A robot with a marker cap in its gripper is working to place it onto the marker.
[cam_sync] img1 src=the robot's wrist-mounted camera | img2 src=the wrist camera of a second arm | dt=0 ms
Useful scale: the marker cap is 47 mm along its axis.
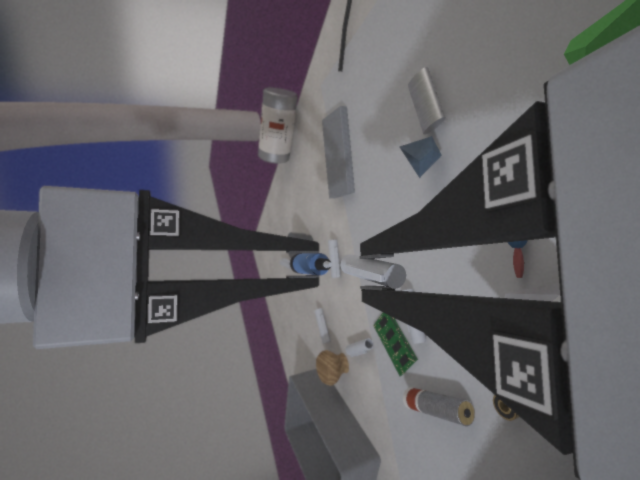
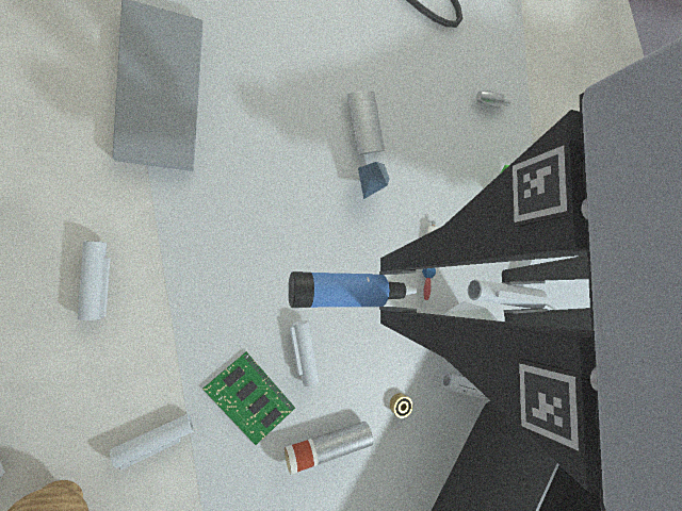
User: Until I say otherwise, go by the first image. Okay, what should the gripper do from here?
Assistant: Swing the marker cap's rear end 6 degrees up in the image, pivoting on its leading end. Move the marker cap 0.7 mm down in the image and 3.7 mm farther from the camera. Then slide it straight on.
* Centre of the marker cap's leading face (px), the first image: [349, 264]
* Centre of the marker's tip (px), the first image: [330, 264]
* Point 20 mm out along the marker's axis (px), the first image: [343, 265]
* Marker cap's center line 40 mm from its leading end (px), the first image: [388, 274]
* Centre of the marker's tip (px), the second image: [415, 290]
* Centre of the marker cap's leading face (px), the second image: [474, 289]
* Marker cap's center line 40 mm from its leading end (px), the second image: [530, 298]
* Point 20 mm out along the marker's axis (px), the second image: [447, 291]
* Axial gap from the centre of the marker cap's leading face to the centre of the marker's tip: 34.3 mm
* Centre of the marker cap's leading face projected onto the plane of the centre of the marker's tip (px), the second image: [418, 289]
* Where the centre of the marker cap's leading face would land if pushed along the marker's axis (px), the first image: [326, 263]
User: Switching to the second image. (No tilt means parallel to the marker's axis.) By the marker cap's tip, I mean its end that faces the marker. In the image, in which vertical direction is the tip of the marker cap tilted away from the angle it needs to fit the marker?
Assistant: Up
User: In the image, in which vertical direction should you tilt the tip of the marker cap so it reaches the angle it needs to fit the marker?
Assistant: Down
